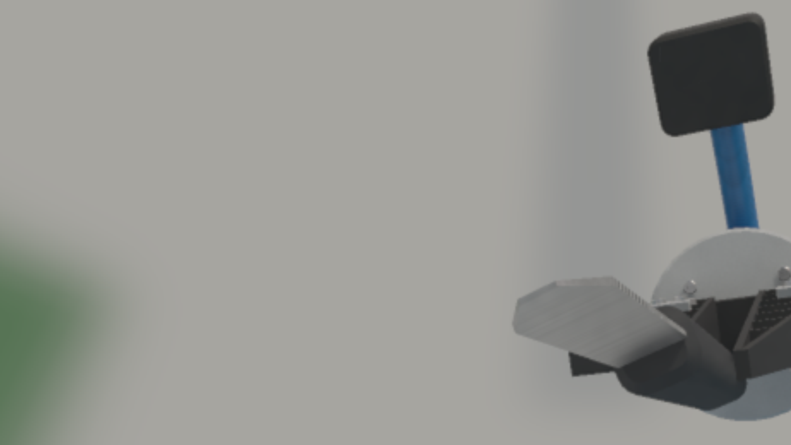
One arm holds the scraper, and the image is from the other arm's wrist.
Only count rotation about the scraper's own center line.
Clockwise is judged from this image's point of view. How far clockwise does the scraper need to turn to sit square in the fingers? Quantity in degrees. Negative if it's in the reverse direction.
17
